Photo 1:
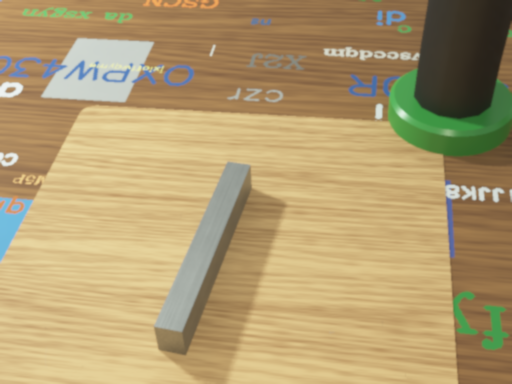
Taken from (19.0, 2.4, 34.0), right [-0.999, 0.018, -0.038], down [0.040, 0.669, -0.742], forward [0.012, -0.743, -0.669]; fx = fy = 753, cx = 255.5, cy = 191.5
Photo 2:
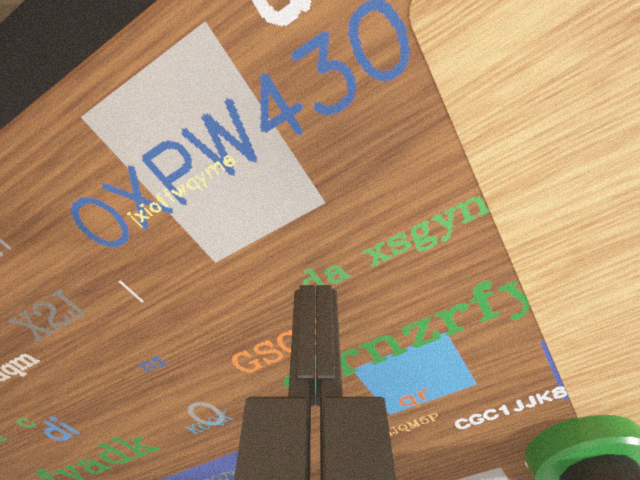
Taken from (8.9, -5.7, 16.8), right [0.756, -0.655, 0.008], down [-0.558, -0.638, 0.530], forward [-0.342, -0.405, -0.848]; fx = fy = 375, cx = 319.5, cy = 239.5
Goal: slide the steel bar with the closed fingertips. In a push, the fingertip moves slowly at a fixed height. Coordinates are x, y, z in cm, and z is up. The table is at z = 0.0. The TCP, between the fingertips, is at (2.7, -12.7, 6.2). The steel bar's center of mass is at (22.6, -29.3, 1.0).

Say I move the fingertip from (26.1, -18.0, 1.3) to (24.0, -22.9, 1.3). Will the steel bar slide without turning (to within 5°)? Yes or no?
Yes
